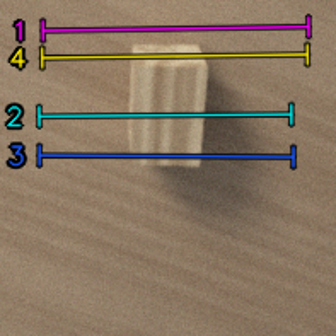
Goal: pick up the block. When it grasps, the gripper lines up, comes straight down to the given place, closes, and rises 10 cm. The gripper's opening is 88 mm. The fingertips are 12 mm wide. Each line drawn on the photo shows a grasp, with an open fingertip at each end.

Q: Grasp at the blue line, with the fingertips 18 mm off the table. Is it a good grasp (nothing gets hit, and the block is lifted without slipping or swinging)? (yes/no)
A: yes
